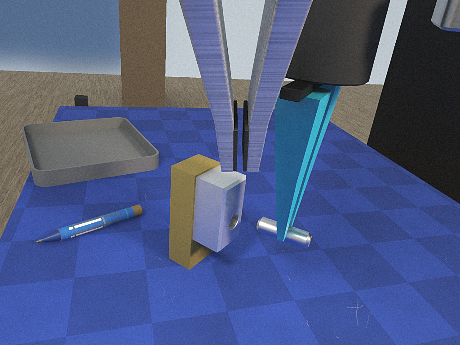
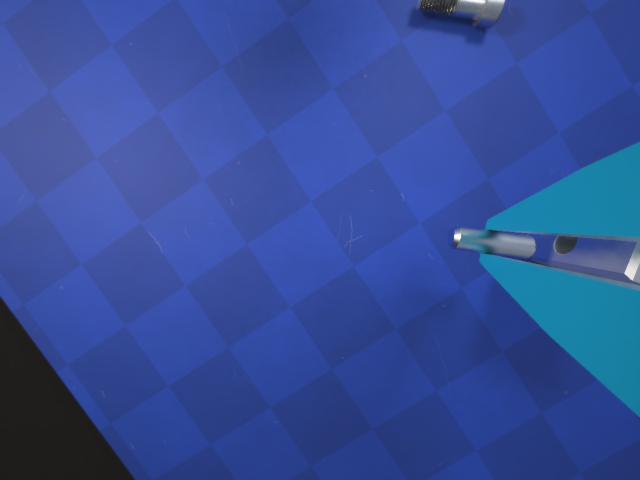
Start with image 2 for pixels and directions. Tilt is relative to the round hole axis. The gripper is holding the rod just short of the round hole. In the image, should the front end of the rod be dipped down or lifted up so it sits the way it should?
down
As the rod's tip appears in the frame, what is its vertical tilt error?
Tip tilted up
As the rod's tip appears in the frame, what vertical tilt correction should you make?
Tip tilted down
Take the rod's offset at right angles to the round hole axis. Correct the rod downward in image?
No
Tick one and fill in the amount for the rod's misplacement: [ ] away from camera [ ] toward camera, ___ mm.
Toward camera, 3.0 mm
